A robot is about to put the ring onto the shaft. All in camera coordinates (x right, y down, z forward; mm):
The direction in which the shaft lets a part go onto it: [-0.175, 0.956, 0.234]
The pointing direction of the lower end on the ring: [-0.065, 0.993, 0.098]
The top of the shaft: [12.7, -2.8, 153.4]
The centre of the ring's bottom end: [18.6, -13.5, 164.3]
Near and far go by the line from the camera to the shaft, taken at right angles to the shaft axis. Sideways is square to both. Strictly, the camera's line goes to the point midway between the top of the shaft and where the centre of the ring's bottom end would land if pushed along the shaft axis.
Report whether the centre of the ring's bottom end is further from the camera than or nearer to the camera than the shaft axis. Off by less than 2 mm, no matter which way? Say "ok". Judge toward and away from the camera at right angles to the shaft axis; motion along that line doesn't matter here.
Further
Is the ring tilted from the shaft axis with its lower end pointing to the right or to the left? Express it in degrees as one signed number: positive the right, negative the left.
7.3
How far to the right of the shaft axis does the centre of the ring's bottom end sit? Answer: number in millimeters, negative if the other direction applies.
2.8
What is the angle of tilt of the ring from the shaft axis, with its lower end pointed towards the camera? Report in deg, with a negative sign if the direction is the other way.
7.2
